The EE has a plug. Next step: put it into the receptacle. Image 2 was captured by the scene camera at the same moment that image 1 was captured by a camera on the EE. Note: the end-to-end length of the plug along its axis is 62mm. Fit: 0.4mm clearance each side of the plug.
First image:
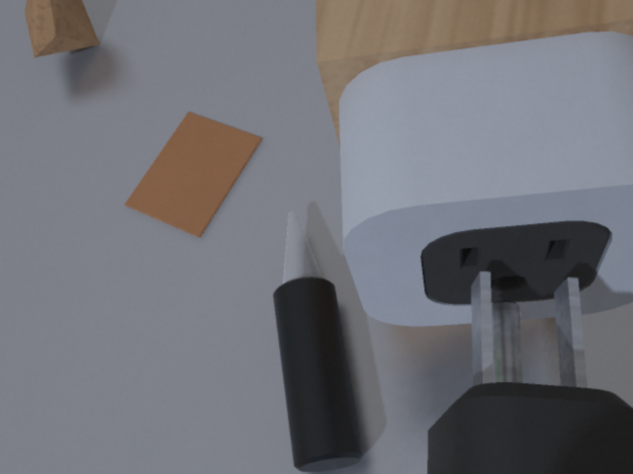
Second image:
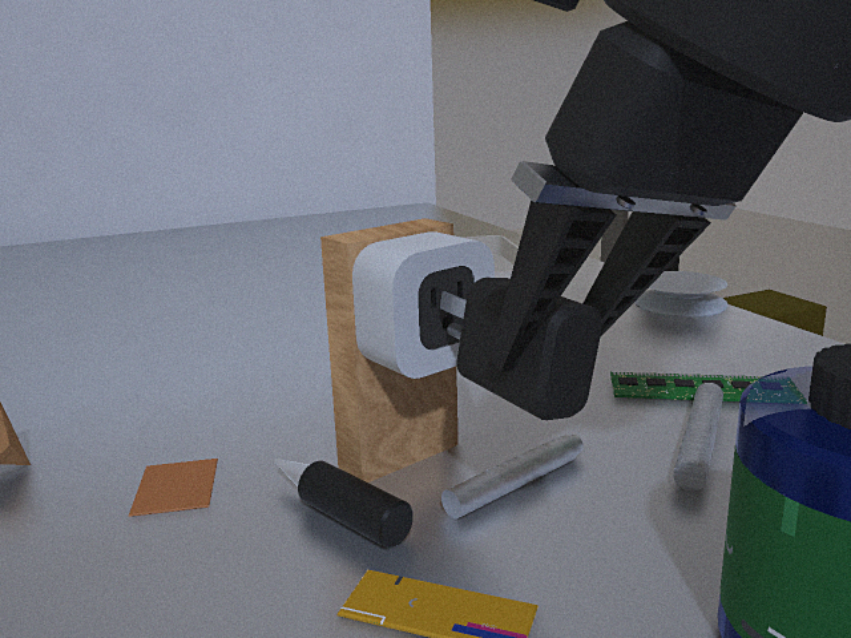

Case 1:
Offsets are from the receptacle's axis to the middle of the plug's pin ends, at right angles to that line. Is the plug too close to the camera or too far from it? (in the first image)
Too far
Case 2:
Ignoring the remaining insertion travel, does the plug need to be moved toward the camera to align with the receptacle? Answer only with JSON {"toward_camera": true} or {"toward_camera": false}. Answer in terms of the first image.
{"toward_camera": true}
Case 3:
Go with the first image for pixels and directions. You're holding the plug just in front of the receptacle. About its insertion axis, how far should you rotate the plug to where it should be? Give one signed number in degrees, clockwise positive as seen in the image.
-11°
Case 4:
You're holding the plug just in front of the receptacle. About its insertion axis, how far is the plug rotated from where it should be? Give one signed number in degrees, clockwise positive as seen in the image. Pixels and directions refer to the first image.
+11°
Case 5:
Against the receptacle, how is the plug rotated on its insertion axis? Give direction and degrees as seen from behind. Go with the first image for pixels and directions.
Clockwise 11°
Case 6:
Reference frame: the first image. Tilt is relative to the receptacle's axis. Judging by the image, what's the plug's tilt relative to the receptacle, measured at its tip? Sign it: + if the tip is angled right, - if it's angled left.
5°
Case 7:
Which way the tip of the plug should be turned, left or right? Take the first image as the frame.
It should be turned to the left.
